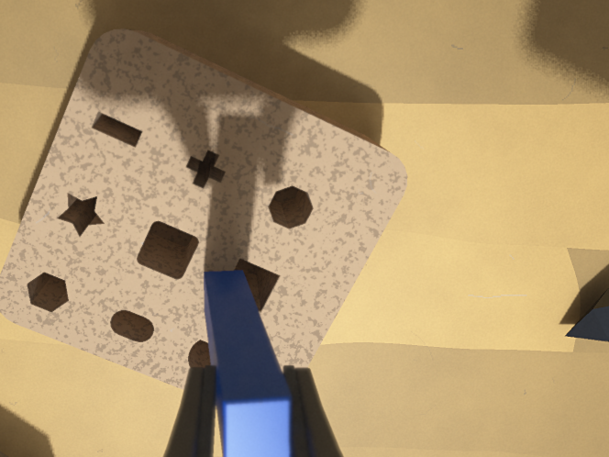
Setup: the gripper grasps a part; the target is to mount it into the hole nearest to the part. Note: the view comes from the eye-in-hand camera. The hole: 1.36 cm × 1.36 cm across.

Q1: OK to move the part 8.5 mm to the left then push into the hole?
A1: Not yet. That move goes the wrong way. Swing the part's tail end 6° to the left and 6° away from the viewer, pivoting on its leading end. Turn it 25° clockwise, as seen from its tail end. Move the part 8.5 mm to the right. Then slide it straight in.

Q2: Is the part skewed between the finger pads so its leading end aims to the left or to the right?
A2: left
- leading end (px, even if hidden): [223, 289]
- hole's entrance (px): [250, 285]
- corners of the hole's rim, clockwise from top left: [240, 258], [280, 275], [260, 312], [221, 295]
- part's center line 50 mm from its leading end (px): [243, 370]
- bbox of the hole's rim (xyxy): [221, 258, 280, 312]
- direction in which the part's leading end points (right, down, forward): [-0.12, -0.11, 0.99]
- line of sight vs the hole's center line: 26°
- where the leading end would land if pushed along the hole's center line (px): [223, 287]
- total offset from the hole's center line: 8.5 mm
